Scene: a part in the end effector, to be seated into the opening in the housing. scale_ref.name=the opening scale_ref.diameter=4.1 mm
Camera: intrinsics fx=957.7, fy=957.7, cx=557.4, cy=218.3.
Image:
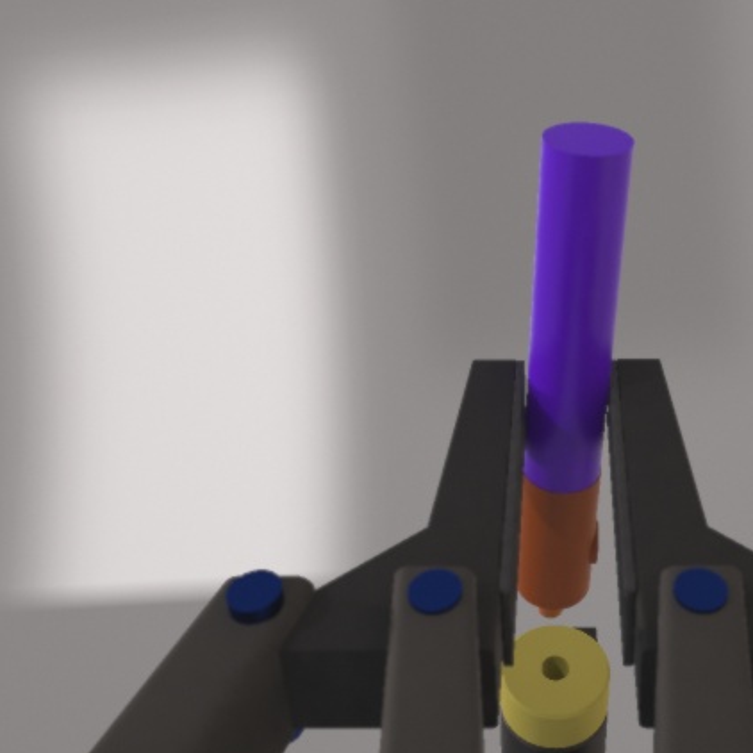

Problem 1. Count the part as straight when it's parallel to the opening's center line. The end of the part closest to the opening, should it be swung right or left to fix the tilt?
It should be swung right.

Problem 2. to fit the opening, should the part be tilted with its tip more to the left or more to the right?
right

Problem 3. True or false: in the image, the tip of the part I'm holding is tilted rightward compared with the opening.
False

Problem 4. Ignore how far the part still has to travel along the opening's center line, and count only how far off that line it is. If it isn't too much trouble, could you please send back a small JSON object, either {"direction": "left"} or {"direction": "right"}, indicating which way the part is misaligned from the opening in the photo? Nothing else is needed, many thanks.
{"direction": "left"}

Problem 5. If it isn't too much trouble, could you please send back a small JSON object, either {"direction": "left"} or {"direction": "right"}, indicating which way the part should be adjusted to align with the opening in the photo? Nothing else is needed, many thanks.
{"direction": "right"}

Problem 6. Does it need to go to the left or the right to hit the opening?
right
